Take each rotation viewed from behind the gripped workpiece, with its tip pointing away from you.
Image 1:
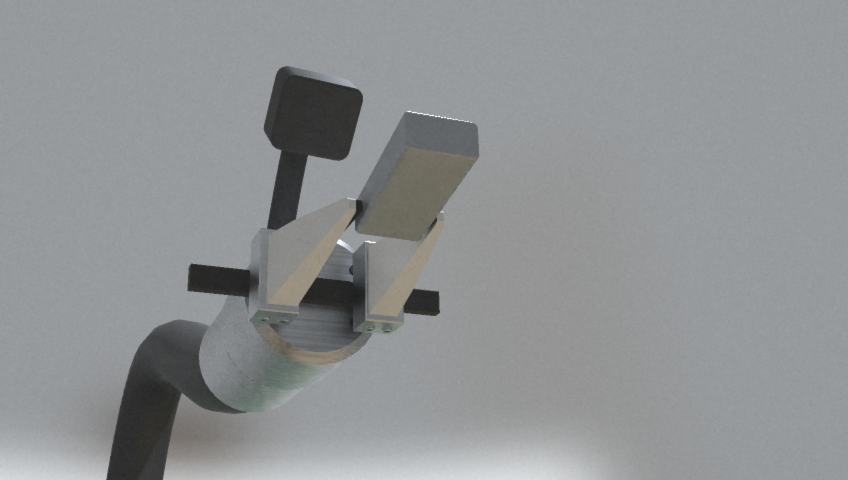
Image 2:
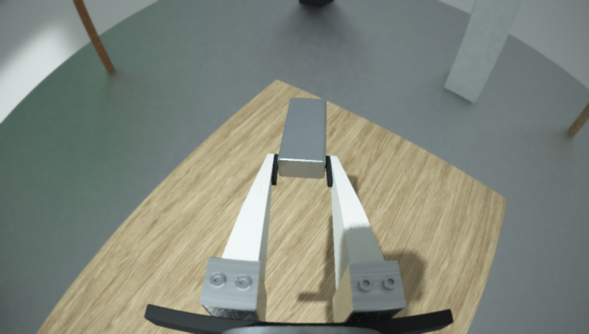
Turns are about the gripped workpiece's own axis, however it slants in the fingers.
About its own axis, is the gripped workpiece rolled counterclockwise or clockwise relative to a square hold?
counterclockwise
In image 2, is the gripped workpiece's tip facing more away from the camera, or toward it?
away
